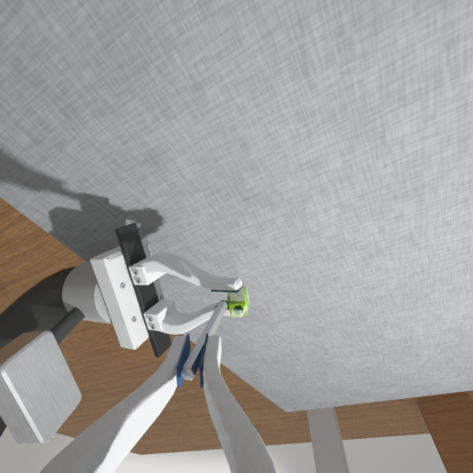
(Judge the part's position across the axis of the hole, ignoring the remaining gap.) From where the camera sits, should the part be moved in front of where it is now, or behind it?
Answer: behind

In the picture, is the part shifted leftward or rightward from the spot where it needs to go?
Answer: It's shifted leftward.

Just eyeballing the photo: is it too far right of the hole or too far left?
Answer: It's too far left.

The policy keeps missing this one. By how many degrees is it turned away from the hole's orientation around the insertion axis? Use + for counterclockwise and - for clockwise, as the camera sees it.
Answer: -10°

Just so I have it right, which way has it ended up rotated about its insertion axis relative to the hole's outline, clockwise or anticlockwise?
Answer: Clockwise

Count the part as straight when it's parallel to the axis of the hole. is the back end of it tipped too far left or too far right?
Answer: left

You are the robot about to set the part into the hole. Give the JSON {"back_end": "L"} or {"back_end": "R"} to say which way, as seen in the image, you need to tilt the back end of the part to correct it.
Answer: {"back_end": "R"}

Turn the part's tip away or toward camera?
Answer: toward

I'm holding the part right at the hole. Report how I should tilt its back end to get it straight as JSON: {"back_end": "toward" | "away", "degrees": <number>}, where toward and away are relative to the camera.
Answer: {"back_end": "away", "degrees": 2}
